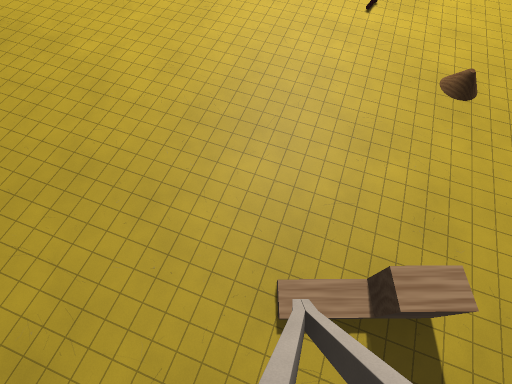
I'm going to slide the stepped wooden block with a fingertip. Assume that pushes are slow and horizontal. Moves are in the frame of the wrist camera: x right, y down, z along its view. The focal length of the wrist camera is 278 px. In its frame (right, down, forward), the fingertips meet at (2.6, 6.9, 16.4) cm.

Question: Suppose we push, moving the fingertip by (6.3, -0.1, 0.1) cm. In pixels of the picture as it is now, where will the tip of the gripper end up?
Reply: (406, 306)

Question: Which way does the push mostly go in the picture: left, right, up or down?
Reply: right

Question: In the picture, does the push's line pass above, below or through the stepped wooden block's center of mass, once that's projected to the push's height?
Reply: Below it

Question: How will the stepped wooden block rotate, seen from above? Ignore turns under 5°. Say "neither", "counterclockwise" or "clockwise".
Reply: counterclockwise
